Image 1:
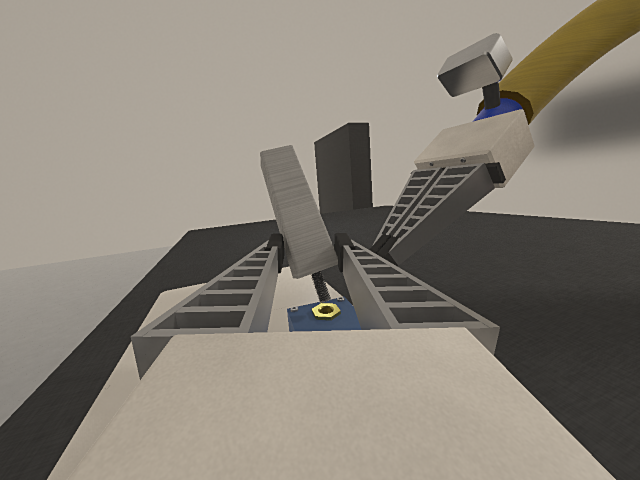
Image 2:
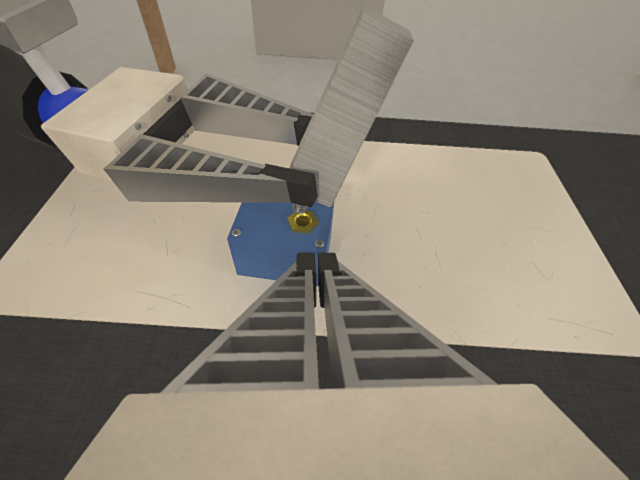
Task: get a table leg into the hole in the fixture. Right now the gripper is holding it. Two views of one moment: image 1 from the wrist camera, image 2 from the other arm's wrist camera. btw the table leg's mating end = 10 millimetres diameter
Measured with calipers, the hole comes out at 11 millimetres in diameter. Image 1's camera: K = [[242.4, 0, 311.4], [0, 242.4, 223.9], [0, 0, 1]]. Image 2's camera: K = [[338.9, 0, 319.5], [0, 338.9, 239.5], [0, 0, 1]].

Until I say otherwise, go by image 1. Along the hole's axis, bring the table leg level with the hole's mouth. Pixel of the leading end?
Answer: (326, 312)

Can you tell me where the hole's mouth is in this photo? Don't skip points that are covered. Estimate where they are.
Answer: (325, 309)

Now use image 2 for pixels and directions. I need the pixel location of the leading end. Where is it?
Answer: (298, 209)

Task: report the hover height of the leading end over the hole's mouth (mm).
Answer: 9.5

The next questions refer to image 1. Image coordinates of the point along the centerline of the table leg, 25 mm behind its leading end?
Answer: (314, 269)

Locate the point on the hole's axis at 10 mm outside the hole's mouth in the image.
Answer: (324, 297)

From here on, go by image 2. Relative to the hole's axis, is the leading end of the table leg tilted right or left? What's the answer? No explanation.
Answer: Left

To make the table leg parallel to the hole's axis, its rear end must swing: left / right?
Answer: Left

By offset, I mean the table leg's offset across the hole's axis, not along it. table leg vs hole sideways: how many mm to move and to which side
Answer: 3.3 mm, right

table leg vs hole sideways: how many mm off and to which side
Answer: 3.3 mm, left

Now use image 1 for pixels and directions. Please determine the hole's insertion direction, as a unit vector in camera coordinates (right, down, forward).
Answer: [0.08, 0.98, 0.16]

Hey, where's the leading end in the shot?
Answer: (325, 300)

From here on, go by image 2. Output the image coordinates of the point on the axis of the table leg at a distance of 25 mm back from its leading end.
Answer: (311, 182)

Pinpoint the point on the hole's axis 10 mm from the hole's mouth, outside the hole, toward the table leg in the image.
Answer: (303, 210)

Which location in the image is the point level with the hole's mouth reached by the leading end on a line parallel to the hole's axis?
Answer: (298, 218)

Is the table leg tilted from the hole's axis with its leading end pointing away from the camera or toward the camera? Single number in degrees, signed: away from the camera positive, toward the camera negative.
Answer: -6.4

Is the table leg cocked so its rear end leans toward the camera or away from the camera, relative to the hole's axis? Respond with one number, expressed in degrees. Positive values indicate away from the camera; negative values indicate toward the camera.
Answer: 6.4

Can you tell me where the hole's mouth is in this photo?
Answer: (303, 220)

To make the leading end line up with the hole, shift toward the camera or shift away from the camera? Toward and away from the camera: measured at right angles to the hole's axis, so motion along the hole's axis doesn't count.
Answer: Toward
